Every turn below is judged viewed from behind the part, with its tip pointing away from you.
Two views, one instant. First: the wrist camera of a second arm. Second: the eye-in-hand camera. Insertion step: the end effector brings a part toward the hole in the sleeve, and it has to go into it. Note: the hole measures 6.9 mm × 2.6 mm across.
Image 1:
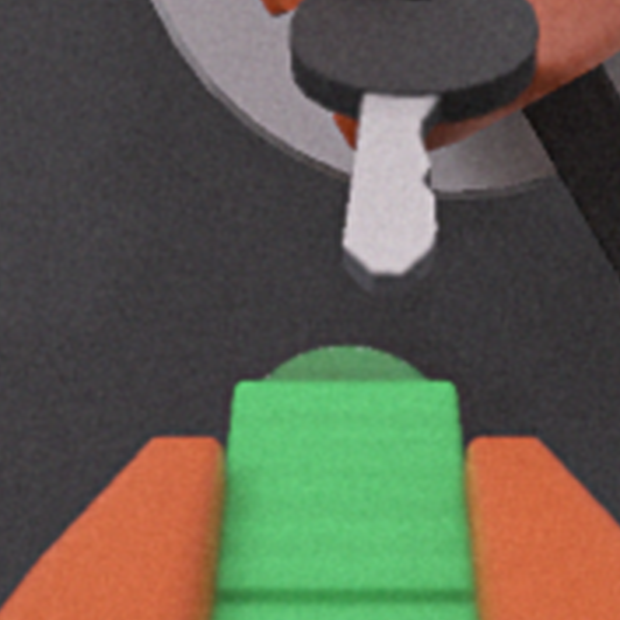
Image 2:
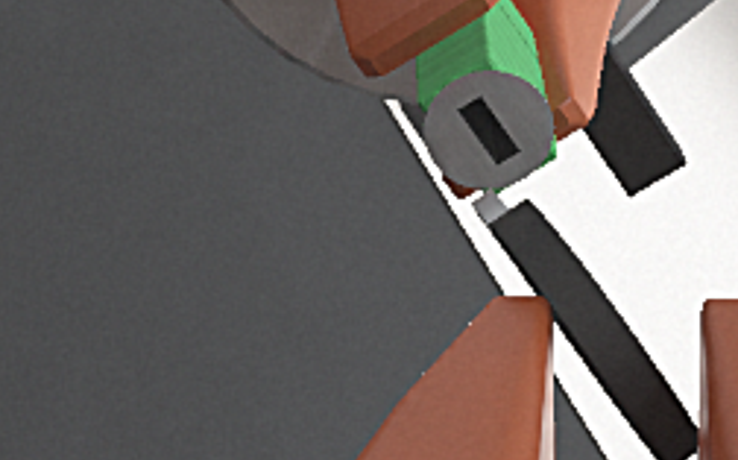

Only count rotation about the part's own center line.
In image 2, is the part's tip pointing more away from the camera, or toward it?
away
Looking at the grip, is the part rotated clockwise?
no
